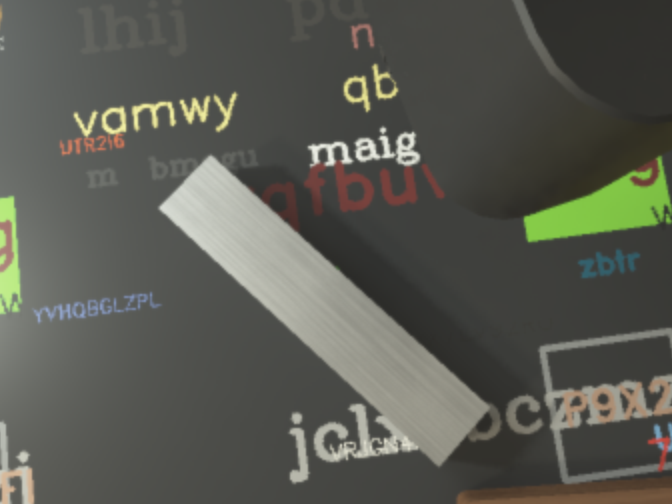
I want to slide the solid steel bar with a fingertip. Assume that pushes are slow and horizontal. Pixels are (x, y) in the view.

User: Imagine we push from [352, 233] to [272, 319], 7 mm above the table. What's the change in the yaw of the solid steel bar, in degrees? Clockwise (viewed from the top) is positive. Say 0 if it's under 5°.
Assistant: -26
